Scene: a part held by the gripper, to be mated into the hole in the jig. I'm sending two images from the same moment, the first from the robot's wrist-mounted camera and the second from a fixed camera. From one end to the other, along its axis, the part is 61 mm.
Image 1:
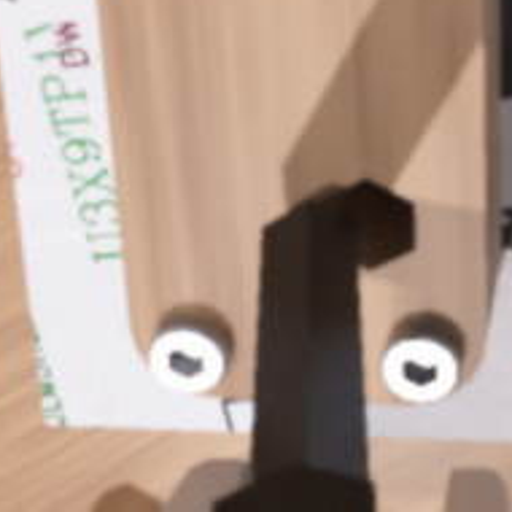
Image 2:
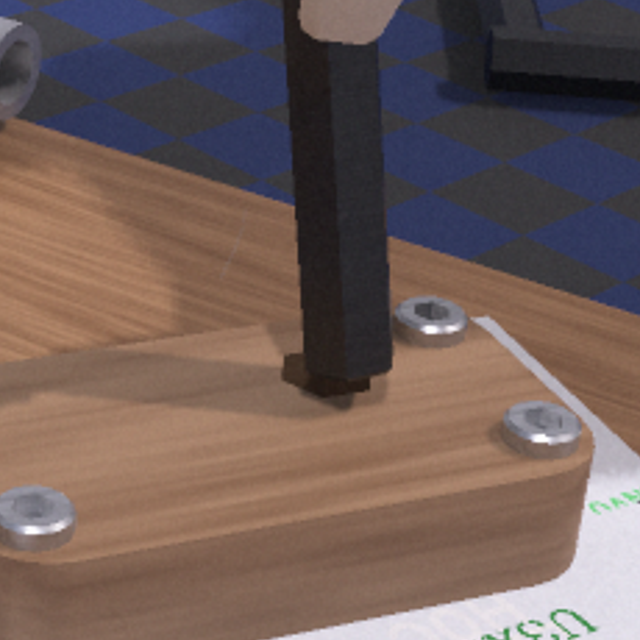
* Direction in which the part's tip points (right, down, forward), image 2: [0.08, 0.95, 0.30]
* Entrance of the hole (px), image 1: [368, 225]
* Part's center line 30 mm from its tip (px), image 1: [310, 491]
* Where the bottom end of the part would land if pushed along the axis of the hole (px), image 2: [346, 395]
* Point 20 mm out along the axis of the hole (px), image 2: [349, 174]
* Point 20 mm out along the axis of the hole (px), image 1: [316, 387]
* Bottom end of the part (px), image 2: [349, 367]

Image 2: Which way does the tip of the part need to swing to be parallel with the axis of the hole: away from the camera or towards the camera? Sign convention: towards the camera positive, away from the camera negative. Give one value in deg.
-9.3

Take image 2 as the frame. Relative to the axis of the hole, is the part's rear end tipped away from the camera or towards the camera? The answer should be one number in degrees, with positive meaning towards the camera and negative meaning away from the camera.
-9.3

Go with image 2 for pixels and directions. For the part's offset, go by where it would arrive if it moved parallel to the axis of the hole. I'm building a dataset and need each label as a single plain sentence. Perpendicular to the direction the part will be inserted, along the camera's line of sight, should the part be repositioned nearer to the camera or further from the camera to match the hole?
It should be repositioned further from the camera.

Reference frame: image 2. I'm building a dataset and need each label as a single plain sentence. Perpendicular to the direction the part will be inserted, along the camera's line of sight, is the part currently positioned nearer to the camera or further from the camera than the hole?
It is positioned nearer to the camera.
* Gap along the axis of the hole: 2.9 mm
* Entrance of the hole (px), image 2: [326, 372]
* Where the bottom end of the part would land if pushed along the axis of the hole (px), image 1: [318, 222]

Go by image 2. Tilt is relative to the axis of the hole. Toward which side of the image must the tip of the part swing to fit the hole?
Left

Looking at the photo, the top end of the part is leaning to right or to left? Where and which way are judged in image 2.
left
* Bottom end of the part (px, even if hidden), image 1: [310, 243]
